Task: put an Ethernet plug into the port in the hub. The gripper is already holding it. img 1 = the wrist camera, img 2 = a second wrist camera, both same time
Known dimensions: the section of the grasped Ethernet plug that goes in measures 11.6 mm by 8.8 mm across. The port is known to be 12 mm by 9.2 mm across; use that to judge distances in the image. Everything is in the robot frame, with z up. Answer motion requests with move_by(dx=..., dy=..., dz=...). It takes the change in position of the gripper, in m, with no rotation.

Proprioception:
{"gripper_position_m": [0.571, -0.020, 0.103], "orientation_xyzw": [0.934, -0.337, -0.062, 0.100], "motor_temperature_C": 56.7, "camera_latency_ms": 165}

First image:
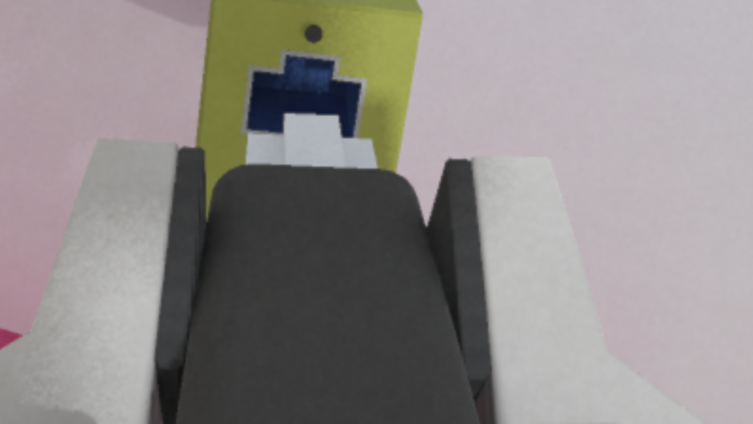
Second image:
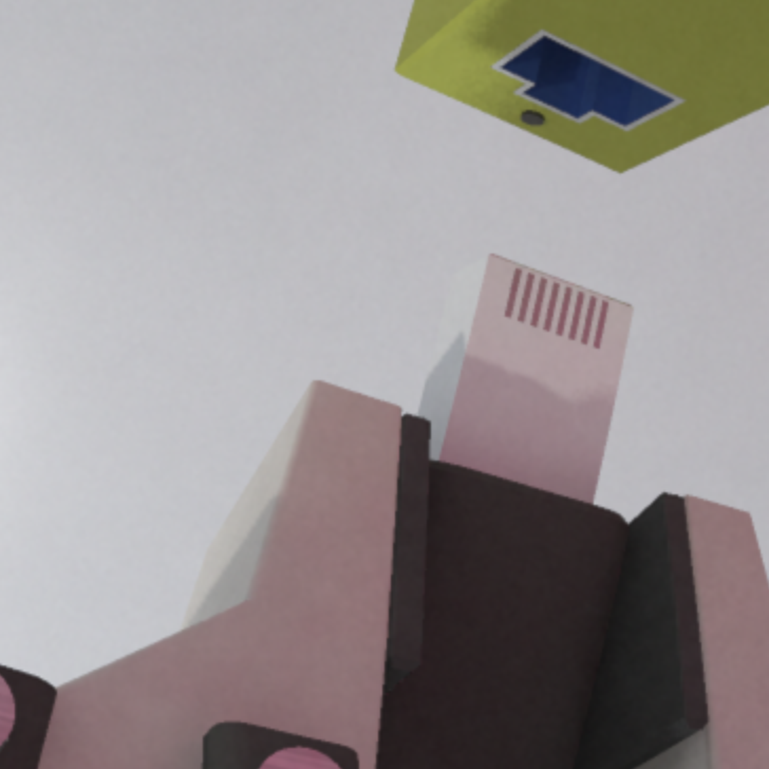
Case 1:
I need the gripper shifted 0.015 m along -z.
move_by(dx=0.000, dy=0.000, dz=-0.015)

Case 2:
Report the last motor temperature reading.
56.7 C
